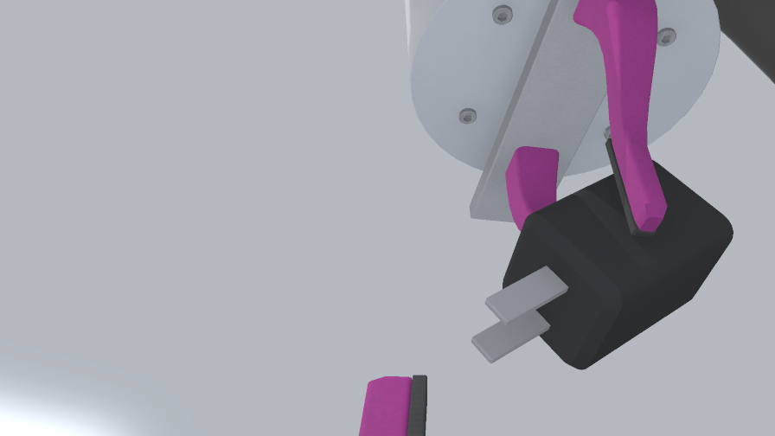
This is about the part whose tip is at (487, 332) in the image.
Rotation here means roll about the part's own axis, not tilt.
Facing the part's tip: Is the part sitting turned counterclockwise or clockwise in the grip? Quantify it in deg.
5° counterclockwise
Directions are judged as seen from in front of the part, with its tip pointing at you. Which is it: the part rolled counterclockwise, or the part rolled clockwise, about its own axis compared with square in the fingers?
Counterclockwise
